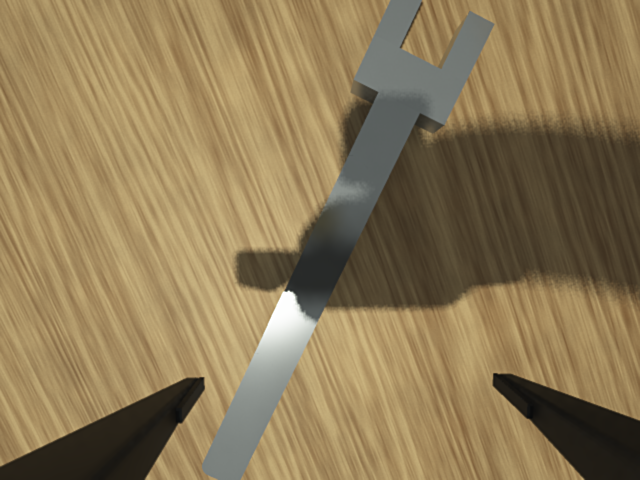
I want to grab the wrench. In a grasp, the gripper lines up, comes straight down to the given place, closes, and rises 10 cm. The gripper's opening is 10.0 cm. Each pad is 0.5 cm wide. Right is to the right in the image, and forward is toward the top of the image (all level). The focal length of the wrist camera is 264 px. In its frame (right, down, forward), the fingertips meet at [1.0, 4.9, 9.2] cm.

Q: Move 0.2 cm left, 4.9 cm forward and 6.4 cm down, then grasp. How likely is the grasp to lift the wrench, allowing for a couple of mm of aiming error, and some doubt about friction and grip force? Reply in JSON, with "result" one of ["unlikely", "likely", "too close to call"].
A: {"result": "too close to call"}
